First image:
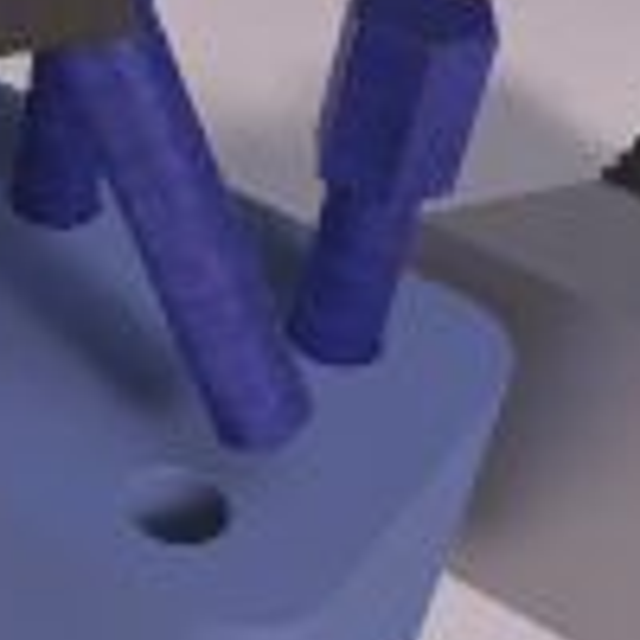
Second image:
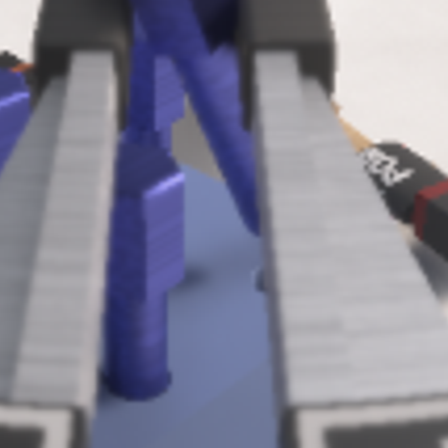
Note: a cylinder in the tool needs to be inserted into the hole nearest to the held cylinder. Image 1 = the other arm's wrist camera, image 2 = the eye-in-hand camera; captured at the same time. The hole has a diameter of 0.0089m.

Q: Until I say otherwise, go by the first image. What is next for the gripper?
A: Tilt the cylinder's upper end 30° to the right and 3° nearer to the camera, pivoting on its tip. Shift the cylinder 6.0 mm to the left and 4.1 mm nearer to the camera. Then slide it straight in.
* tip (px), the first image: [269, 429]
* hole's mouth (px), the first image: [177, 505]
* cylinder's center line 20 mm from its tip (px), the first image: [189, 238]
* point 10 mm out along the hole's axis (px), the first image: [197, 421]
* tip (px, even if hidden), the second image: [270, 217]
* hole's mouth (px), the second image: [280, 279]
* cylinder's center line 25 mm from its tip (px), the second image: [239, 140]
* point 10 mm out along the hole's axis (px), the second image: [283, 229]
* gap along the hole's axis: 7.4 mm
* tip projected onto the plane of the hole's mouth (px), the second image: [268, 253]
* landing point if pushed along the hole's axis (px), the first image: [253, 491]

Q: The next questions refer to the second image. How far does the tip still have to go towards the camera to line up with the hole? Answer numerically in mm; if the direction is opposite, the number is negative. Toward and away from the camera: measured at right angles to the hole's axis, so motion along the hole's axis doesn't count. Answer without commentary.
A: 6.9

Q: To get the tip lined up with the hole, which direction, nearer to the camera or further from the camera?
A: nearer
